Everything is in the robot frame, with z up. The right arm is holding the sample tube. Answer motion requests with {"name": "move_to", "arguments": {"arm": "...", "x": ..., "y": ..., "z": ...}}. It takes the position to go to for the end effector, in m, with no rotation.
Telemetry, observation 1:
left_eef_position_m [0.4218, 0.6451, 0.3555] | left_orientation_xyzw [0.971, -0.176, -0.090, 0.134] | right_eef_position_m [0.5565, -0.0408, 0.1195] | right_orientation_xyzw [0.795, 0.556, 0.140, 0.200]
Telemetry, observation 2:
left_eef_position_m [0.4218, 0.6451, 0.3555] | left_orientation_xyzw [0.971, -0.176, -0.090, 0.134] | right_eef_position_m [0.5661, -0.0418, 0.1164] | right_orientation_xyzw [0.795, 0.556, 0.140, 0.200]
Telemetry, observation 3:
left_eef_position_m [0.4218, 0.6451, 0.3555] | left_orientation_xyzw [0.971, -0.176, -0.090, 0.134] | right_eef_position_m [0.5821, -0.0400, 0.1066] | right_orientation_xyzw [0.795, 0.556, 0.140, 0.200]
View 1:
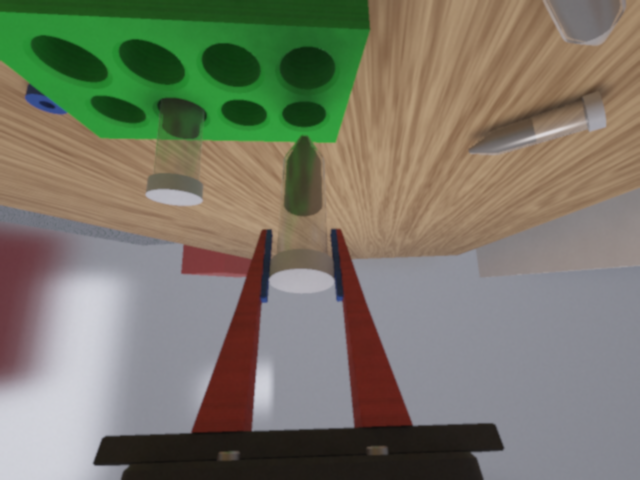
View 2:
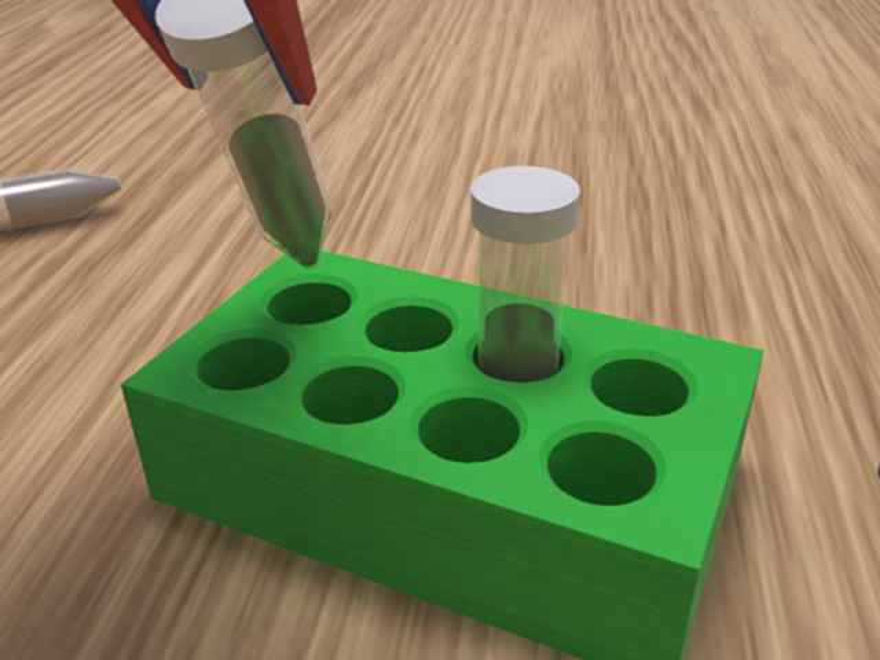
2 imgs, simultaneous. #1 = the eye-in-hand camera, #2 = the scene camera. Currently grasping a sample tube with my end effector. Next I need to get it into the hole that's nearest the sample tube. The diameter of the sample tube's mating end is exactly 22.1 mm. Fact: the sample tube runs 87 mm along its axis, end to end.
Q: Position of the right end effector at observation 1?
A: [0.5565, -0.0408, 0.1195]
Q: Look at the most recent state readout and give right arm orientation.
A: [0.795, 0.556, 0.140, 0.200]
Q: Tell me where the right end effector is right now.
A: [0.5821, -0.0400, 0.1066]
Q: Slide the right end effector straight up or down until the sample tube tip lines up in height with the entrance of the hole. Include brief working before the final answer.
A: Now at [0.5821, -0.0400, 0.1066]
Move by [0.0000, 0.0000, -0.0110]
x: 0.5821 + 0.0000 = 0.5821
y: -0.0400 + 0.0000 = -0.0400
z: 0.1066 - 0.0110 = 0.0956
=> {"name": "move_to", "arguments": {"arm": "right", "x": 0.5821, "y": -0.0400, "z": 0.0956}}
